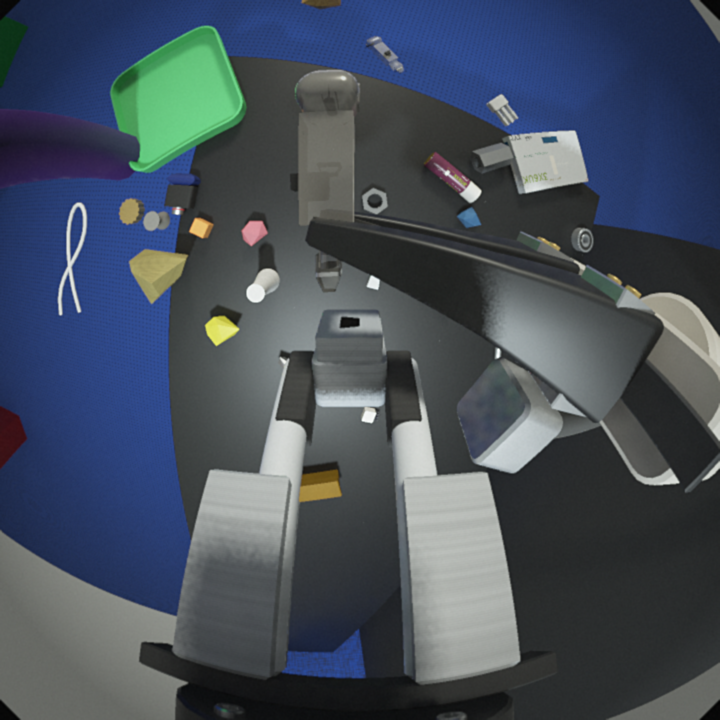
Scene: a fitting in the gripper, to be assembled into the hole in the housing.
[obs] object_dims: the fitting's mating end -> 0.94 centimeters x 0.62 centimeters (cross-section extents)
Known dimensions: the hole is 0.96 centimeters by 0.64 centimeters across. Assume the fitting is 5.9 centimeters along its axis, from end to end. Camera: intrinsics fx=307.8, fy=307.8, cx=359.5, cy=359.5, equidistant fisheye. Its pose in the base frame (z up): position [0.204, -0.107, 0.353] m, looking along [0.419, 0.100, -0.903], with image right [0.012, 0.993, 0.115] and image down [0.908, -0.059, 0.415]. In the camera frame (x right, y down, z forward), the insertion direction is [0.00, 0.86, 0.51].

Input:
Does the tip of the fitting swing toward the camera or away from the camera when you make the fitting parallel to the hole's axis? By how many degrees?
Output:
5 degrees away
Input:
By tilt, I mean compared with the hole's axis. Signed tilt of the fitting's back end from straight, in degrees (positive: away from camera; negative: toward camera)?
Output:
+5°
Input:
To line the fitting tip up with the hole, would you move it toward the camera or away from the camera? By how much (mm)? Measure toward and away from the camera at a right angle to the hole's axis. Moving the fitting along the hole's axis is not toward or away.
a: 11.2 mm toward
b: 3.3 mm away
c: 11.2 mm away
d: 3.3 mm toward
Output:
c
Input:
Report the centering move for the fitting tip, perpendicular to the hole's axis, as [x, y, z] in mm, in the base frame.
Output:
[-1.1, 6.1, -10.9]
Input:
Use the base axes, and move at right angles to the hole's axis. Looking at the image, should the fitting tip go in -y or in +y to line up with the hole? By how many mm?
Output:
6.1 mm +y
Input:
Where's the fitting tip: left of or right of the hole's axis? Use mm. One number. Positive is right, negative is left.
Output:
-5.6
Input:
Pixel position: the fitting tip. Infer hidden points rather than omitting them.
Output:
(329, 290)
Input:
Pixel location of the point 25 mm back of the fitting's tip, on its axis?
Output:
(328, 196)
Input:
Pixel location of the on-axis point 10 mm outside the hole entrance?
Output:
(349, 292)
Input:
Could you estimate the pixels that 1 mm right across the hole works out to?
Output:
3.1
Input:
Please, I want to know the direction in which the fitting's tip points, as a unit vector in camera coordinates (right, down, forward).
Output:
[0.00, 0.90, 0.43]
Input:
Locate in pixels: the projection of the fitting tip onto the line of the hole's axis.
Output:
(349, 278)
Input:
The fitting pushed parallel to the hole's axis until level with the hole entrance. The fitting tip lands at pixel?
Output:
(331, 338)
